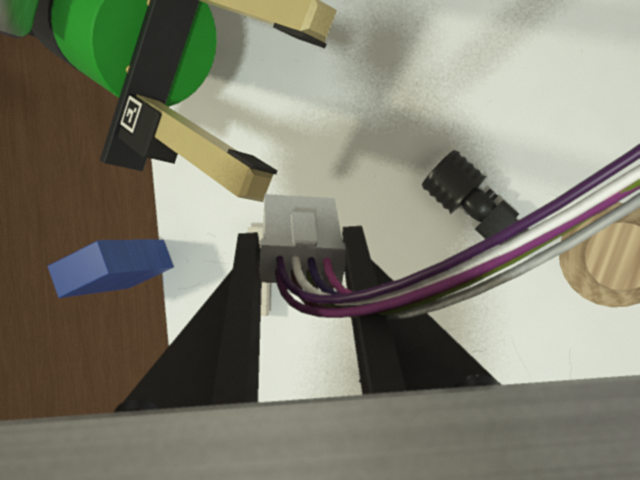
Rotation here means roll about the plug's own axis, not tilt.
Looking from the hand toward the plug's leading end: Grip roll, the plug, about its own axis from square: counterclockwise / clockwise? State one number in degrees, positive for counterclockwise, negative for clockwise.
-9
